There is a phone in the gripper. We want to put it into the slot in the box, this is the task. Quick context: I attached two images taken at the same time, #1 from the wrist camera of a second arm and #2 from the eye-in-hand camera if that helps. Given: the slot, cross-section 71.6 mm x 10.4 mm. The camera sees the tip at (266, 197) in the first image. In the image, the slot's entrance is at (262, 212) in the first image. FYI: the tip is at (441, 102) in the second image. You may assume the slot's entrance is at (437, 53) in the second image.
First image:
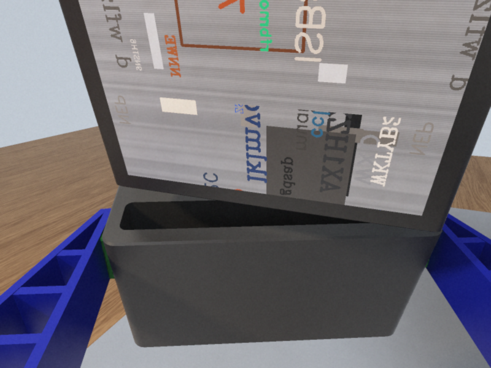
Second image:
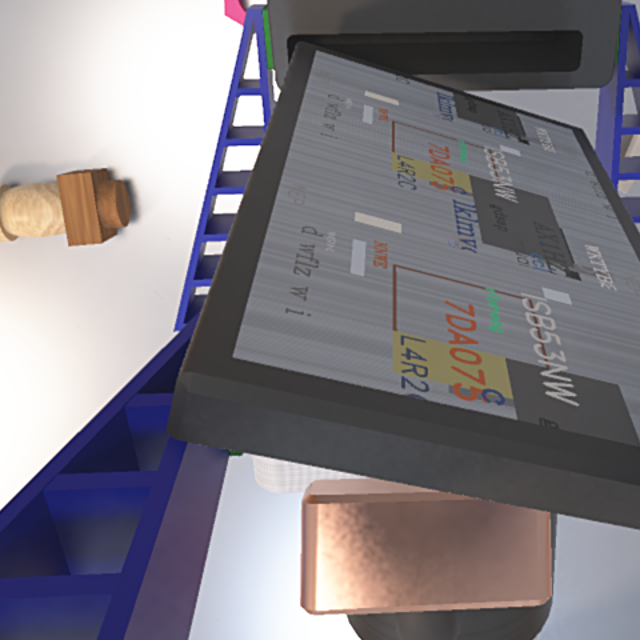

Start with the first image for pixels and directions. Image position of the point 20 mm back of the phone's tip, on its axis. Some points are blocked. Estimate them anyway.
(266, 117)
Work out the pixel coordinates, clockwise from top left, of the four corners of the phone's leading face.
(136, 170), (428, 210), (432, 232), (123, 186)
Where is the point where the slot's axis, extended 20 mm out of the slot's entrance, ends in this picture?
(266, 146)
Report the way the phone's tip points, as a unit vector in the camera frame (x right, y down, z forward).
[0.04, 0.79, 0.62]
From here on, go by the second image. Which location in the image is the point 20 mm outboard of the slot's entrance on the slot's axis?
(446, 79)
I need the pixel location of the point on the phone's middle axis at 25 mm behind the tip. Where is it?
(447, 143)
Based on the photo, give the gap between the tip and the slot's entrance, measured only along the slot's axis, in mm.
11.7 mm
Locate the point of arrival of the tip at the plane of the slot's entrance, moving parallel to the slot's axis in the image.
(436, 86)
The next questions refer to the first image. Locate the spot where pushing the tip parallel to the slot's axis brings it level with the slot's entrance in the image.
(264, 235)
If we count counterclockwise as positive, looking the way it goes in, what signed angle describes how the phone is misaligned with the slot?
-18.1°
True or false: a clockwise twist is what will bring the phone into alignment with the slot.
False
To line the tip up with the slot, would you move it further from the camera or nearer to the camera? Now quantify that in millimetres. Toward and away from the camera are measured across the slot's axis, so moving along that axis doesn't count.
further, 8.2 mm
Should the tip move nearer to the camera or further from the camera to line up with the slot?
further
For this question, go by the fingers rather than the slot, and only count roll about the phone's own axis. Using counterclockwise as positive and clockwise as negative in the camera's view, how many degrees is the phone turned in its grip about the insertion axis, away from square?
-18.1°
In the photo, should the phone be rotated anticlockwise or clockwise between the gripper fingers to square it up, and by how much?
It should be rotated 18.1° anticlockwise between the fingers.
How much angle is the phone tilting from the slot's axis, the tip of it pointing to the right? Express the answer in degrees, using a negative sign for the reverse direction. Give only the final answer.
3.0
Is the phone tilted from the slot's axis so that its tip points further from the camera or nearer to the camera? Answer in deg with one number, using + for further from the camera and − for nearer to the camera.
0.3
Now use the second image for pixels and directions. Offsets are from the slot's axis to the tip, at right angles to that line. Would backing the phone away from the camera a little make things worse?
Yes
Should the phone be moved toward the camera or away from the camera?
toward the camera
